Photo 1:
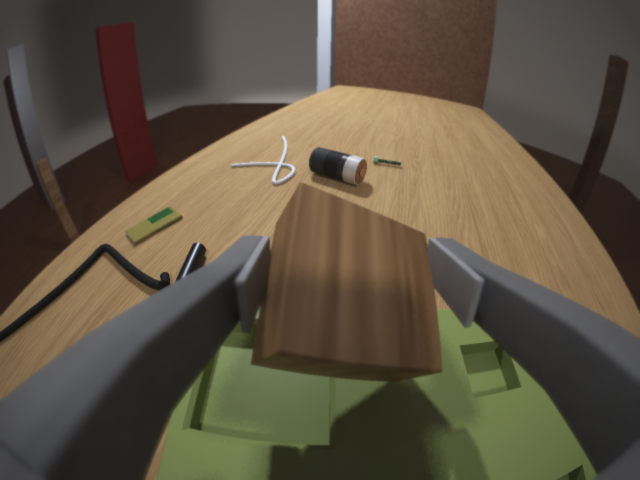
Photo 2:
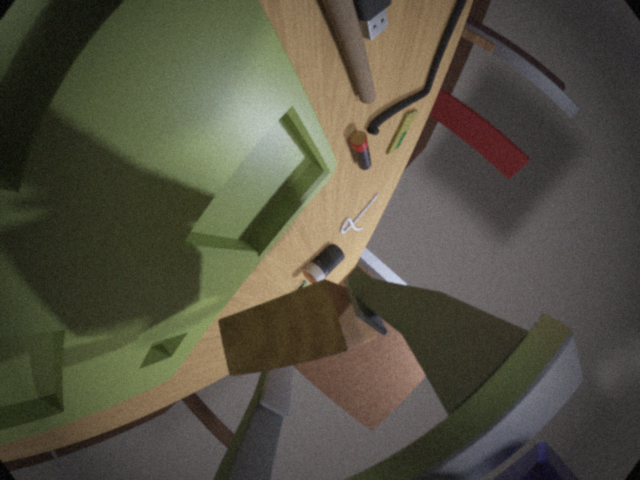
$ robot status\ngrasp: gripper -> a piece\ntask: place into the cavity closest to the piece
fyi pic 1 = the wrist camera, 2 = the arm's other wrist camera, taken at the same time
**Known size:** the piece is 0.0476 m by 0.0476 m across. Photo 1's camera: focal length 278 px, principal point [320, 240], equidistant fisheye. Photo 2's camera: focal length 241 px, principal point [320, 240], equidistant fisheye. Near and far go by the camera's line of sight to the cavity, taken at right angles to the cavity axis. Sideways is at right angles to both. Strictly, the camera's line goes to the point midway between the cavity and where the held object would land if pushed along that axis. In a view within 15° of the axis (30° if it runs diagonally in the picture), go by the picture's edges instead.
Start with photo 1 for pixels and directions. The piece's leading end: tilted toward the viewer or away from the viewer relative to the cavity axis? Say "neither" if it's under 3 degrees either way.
away

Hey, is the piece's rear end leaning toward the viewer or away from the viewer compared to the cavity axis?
toward

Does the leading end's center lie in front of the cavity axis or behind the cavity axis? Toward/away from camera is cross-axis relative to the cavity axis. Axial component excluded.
behind

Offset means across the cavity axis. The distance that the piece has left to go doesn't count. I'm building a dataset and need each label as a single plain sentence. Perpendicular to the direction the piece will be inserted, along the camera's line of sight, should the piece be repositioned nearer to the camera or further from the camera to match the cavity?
It should be repositioned nearer to the camera.

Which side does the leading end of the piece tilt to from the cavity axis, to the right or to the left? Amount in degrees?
left, 22 degrees

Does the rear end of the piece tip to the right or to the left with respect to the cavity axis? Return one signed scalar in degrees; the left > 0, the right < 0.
-22

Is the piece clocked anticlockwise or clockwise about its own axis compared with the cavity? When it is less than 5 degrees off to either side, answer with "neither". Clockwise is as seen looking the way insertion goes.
neither

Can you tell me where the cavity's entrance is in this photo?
[263, 376]

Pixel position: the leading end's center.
[333, 304]

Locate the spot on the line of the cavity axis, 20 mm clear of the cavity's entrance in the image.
[254, 353]

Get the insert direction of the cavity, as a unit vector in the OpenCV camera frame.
[-0.01, 0.78, 0.62]

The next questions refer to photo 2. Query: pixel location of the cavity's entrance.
[269, 201]

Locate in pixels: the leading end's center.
[297, 306]

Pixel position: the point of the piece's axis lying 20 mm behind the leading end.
[309, 351]

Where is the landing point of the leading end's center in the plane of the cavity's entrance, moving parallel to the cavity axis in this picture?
[244, 252]

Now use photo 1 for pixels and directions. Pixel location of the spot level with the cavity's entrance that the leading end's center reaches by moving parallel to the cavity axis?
[329, 354]

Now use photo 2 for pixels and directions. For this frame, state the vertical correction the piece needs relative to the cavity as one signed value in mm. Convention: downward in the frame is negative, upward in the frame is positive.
+23 mm

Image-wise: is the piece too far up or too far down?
Too far down
